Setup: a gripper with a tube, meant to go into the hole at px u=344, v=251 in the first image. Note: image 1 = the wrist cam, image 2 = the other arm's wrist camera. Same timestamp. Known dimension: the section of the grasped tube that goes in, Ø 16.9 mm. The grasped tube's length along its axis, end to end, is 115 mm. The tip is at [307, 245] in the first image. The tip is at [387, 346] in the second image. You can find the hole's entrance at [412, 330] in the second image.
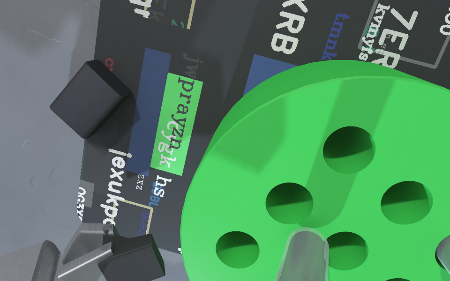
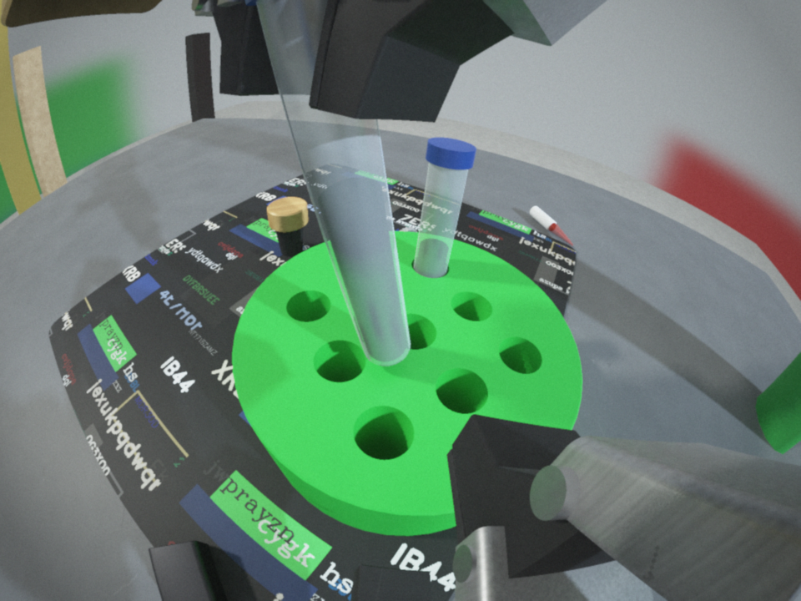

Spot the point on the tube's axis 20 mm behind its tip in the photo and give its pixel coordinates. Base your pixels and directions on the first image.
[303, 270]
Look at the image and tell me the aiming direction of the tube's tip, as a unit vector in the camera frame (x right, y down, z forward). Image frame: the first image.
[0.30, -0.17, 0.94]
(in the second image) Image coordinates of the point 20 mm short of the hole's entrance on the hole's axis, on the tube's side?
[419, 294]
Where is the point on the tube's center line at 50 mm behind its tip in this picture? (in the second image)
[360, 239]
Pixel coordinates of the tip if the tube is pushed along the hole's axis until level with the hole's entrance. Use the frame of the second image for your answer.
[386, 357]
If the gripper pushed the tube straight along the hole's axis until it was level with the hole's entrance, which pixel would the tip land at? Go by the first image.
[306, 237]
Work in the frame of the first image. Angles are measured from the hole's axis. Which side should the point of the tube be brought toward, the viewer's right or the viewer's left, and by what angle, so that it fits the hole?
The viewer's left, 8°
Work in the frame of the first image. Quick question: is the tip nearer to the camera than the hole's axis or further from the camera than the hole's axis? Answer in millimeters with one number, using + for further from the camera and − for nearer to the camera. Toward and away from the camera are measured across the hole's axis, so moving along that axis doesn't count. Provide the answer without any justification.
-10.5
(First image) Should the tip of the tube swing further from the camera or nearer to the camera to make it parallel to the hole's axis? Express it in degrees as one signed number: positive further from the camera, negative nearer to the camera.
-11
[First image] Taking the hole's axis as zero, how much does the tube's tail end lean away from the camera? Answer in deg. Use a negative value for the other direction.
-11
